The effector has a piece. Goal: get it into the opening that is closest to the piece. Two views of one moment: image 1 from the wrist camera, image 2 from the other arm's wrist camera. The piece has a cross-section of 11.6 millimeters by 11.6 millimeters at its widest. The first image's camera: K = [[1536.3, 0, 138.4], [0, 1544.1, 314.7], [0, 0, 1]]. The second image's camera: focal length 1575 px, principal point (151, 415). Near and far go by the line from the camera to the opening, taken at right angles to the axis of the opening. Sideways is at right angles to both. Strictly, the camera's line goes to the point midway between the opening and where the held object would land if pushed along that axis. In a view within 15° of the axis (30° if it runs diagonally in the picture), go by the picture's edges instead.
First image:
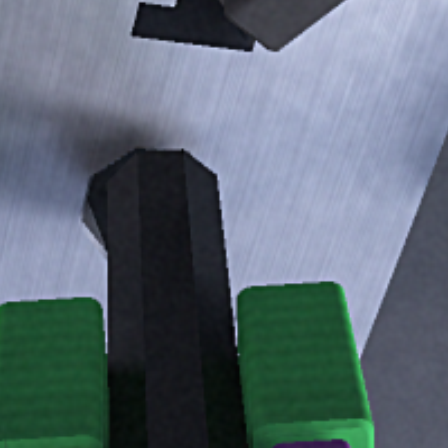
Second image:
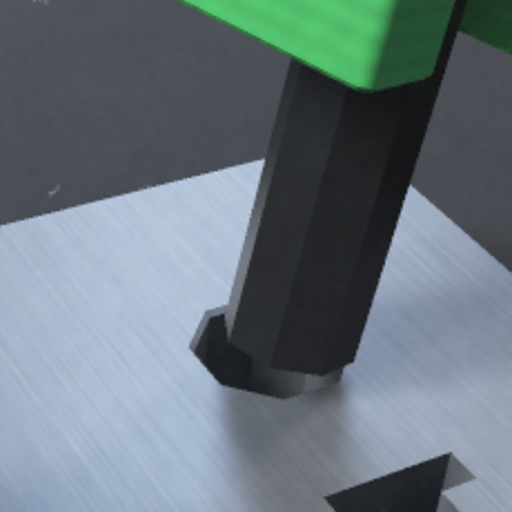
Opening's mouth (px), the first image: (147, 206)
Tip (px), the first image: (163, 198)
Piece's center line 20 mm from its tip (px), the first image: (170, 311)
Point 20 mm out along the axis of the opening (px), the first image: (193, 314)
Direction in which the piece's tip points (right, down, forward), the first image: [-0.02, -0.60, 0.80]
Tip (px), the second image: (288, 338)
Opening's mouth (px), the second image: (270, 345)
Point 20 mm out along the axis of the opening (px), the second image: (293, 161)
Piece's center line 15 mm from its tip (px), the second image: (331, 189)
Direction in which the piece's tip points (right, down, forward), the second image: [-0.20, 0.82, 0.53]
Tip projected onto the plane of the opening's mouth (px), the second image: (285, 365)
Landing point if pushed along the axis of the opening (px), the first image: (156, 182)
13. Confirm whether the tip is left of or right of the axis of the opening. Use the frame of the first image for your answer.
Right
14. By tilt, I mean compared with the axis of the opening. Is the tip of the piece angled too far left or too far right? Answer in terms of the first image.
Too far right
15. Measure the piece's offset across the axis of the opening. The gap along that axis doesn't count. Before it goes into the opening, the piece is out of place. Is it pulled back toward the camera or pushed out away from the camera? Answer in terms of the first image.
Pulled back
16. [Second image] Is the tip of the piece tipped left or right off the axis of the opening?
Left
